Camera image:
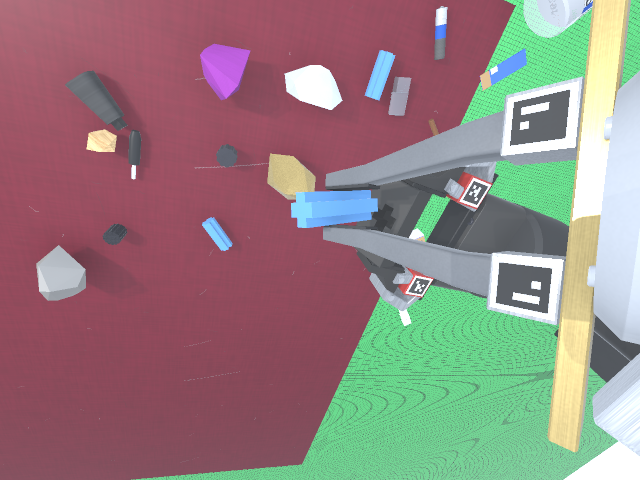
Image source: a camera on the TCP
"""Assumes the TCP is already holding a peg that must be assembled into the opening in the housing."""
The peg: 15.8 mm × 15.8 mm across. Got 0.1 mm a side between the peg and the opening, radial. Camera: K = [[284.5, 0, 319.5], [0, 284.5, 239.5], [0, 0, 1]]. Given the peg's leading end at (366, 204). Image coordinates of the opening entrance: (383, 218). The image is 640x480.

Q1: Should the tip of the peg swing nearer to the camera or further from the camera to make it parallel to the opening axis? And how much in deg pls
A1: further, 3°
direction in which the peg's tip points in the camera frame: [0.77, -0.13, 0.62]

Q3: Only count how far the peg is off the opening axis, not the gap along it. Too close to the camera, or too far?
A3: Too close.

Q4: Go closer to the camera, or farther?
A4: Farther.

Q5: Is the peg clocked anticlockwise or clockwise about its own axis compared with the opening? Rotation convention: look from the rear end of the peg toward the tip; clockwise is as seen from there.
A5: anticlockwise
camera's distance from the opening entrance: 17.6 cm
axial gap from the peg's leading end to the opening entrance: 20.7 mm

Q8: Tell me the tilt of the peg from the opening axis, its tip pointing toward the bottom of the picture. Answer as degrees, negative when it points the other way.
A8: -8

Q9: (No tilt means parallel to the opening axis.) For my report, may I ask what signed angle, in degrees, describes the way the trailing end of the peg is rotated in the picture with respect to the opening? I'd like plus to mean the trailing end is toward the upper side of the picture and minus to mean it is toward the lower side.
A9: -8°

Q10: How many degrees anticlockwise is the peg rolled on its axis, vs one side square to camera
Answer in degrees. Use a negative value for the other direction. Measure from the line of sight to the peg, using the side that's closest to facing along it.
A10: -3
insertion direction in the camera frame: [0.73, 0.00, 0.69]
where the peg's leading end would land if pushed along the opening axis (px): (387, 207)
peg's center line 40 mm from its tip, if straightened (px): (311, 197)
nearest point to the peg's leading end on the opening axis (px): (362, 216)
